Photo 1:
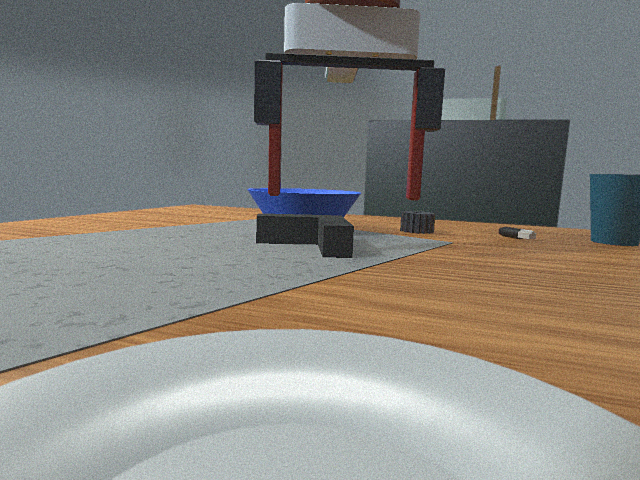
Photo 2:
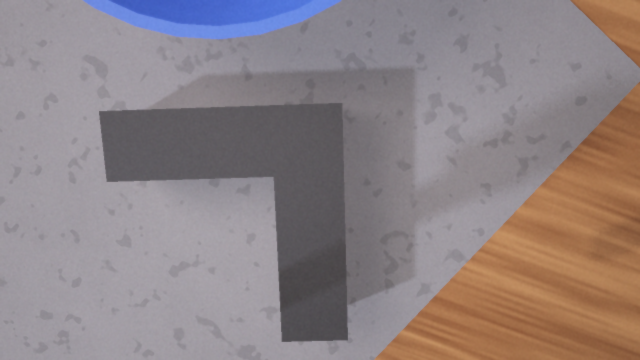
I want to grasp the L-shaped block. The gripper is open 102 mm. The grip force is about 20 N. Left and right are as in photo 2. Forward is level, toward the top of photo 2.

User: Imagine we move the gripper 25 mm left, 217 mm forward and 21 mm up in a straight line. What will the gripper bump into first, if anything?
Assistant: Nothing
